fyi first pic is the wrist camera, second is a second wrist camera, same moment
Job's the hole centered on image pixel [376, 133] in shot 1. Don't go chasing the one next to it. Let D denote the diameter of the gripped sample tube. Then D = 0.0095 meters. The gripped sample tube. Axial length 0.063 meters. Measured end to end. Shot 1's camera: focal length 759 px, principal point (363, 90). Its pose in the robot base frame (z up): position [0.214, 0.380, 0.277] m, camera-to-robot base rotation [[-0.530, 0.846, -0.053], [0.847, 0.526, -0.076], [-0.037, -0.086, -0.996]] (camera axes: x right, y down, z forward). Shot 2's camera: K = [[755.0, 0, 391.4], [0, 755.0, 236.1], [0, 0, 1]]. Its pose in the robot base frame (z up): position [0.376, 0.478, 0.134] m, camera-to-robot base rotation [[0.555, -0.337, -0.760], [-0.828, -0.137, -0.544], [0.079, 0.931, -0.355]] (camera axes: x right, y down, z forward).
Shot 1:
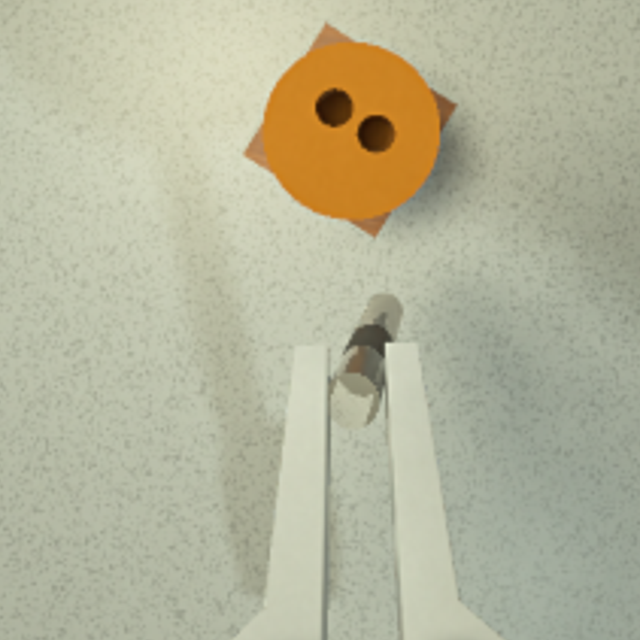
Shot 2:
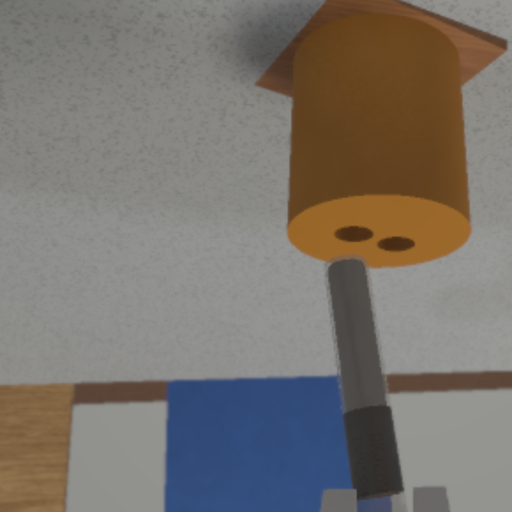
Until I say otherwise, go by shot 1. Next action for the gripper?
Swing the gripped sample tube's back end 8.0° right, pivoting on its tip. Move the gripped sample tube 1.1 mm left and 44.3 mm up in the image. Then push it straight in.

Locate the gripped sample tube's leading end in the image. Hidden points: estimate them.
(384, 310)

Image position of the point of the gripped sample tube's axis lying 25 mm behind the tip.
(374, 338)

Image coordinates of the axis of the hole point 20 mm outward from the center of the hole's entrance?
(379, 134)

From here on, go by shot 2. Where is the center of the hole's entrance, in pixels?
(353, 234)

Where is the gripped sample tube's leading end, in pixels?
(345, 262)

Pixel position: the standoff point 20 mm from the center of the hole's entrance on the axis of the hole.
(353, 302)

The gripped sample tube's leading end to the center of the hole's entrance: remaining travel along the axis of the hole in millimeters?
25.6 mm

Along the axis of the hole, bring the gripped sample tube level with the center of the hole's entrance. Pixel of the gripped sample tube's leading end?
(345, 156)

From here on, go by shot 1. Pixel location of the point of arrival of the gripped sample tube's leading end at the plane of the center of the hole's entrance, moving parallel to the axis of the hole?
(380, 289)
